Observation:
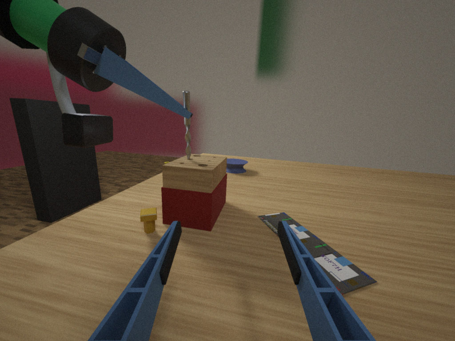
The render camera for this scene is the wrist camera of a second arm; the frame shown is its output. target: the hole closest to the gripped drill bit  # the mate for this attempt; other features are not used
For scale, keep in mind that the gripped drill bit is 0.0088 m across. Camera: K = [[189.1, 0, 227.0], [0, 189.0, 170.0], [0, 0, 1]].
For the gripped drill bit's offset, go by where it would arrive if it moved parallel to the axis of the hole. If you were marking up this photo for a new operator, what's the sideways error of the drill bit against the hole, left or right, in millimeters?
Left, 3 mm

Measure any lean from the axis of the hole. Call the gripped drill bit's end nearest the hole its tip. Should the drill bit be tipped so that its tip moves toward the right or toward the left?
Its tip should move toward the left.

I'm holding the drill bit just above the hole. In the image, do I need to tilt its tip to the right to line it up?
No

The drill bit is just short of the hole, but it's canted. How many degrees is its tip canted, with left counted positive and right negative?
-2°

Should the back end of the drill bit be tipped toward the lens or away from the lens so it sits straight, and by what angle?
Away from the lens, 18°

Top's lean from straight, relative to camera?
18° toward the camera.

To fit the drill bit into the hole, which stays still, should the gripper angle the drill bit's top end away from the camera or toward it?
Angle the top end 18 degrees away from the camera.
